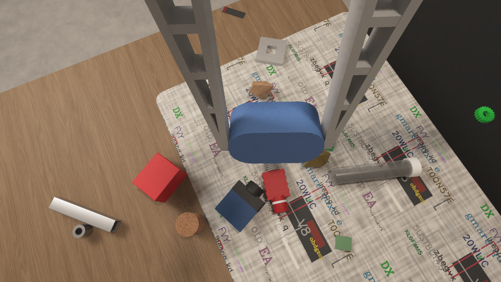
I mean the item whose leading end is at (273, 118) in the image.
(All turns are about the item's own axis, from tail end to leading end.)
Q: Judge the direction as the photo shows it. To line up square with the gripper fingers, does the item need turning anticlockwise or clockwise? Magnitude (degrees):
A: Anticlockwise, 1.1 deg
